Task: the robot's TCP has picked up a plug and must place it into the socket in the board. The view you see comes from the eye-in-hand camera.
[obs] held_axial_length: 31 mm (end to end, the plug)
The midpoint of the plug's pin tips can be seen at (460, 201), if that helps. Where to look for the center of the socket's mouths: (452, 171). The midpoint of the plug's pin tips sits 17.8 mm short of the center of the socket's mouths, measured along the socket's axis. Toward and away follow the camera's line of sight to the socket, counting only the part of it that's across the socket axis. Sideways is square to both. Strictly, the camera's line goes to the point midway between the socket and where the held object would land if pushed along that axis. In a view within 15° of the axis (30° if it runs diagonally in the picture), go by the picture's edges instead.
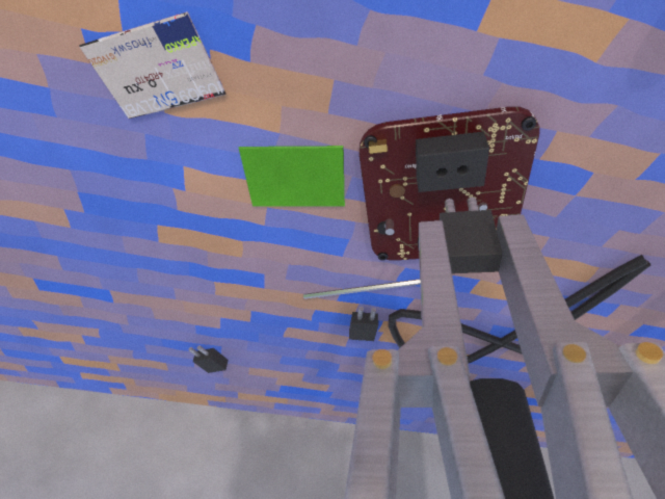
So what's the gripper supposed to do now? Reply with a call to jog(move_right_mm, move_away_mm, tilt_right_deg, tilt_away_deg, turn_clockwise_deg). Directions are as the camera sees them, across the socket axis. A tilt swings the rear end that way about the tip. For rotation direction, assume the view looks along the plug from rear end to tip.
jog(-0.3, -0.2, 2, 2, 0)
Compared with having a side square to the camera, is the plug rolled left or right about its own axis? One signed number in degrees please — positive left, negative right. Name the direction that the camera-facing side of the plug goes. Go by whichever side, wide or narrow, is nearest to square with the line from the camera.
-12
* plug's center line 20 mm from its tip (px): (467, 239)
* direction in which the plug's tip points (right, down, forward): [0.09, -0.74, 0.67]
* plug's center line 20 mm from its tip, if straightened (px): (469, 240)
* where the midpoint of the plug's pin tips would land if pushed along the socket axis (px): (453, 171)
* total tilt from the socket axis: 2 degrees
